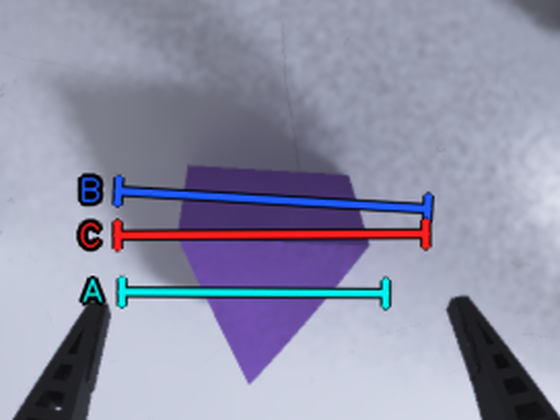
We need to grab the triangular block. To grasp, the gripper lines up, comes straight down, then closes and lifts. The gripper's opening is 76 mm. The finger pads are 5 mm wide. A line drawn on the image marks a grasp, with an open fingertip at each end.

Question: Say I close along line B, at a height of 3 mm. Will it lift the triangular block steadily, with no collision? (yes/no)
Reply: yes
